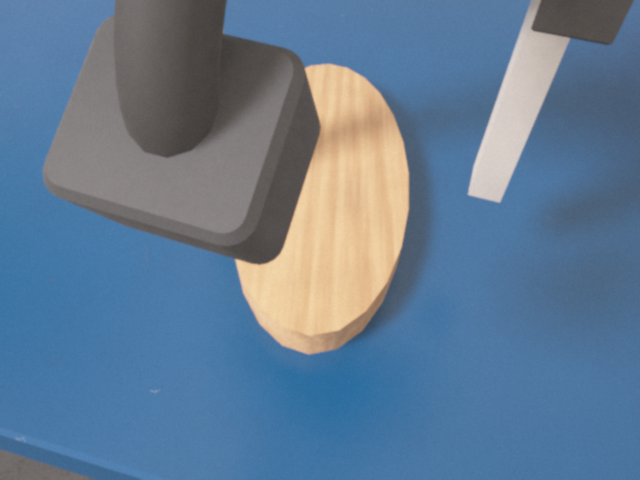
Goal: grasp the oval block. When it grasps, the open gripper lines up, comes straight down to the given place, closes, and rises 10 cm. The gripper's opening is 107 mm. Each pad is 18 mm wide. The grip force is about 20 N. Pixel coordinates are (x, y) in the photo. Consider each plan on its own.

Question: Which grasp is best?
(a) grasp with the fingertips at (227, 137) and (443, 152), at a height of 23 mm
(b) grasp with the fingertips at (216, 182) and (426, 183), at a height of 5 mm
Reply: (b)

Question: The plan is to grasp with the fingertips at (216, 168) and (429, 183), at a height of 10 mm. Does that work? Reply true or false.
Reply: true

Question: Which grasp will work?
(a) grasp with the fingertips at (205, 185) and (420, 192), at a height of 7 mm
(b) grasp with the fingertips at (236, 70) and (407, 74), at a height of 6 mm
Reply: (a)
